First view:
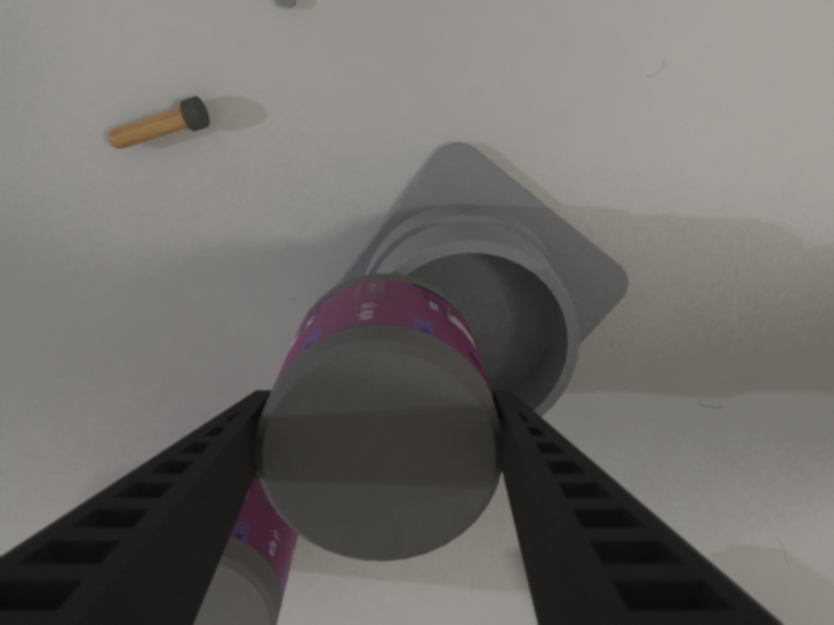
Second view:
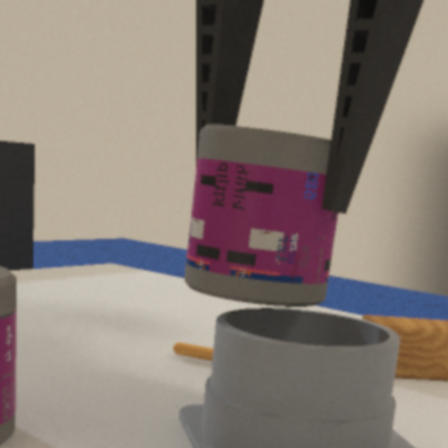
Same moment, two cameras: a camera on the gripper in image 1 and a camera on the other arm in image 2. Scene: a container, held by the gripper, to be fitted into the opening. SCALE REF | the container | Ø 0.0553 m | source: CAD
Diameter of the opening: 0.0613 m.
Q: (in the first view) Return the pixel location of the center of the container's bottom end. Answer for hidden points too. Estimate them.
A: (385, 360)
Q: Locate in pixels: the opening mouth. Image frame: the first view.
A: (469, 347)
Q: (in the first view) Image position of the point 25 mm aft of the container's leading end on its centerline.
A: (383, 395)
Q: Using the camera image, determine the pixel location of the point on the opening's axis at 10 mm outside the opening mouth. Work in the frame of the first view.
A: (471, 361)
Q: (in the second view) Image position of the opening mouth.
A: (307, 326)
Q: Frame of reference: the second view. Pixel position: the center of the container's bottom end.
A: (254, 293)
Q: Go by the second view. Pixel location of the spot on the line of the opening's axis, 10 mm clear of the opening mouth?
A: (310, 299)
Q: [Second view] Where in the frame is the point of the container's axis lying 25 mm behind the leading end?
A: (262, 229)
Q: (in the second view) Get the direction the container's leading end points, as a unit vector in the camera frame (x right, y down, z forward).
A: [-0.13, 0.96, 0.23]
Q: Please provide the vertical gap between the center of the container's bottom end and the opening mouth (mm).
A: 8
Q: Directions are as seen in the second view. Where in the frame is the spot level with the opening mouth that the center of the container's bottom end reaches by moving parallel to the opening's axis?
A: (252, 313)
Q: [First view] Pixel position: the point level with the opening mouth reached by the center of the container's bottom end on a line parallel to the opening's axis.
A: (386, 350)
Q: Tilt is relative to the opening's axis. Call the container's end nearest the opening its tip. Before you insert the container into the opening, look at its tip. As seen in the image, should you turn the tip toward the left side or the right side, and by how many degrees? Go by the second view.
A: The right side, 2.1 degrees
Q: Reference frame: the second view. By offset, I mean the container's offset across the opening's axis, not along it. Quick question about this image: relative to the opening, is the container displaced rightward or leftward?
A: It's displaced leftward.
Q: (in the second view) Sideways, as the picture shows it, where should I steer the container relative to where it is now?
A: Further right
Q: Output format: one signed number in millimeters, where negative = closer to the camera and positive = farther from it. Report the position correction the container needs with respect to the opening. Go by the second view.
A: -14
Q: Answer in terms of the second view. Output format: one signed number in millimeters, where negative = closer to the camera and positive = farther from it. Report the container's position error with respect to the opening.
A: 14
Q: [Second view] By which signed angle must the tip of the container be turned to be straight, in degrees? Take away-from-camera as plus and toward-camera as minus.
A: +1.5°
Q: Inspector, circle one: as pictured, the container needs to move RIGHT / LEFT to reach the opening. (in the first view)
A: Right
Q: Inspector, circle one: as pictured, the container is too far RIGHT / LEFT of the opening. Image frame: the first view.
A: Left
